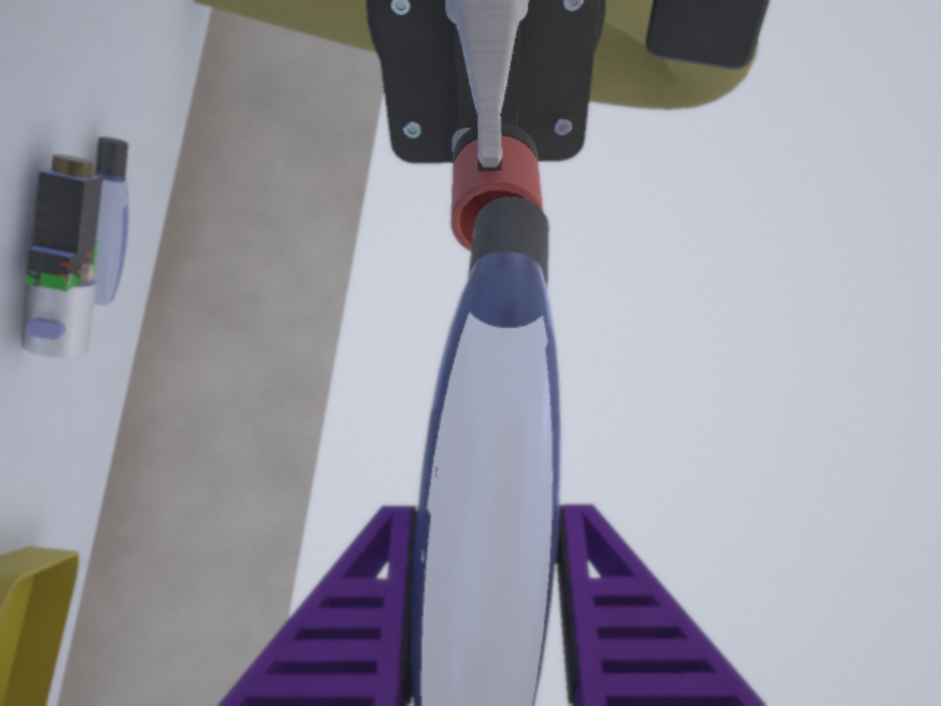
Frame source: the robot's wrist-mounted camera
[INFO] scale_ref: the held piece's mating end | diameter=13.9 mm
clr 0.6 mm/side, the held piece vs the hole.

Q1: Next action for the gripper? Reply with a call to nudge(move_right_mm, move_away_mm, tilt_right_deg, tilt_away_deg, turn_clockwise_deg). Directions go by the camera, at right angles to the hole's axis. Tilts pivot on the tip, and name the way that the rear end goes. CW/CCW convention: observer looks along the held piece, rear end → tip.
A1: nudge(-2.8, 6.3, 5, -4, 0)

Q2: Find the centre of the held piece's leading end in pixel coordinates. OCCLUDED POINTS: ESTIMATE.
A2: (511, 225)

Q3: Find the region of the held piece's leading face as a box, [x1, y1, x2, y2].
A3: [476, 197, 547, 251]

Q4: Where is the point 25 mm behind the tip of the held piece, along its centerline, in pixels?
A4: (503, 327)

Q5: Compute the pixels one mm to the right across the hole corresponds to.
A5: 5.0

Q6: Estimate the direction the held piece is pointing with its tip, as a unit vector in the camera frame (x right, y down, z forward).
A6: [0.09, -0.78, 0.62]

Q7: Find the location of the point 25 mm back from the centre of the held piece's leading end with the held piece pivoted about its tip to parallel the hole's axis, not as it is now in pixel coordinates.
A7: (517, 321)

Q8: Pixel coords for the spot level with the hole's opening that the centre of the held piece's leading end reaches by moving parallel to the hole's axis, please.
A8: (510, 196)
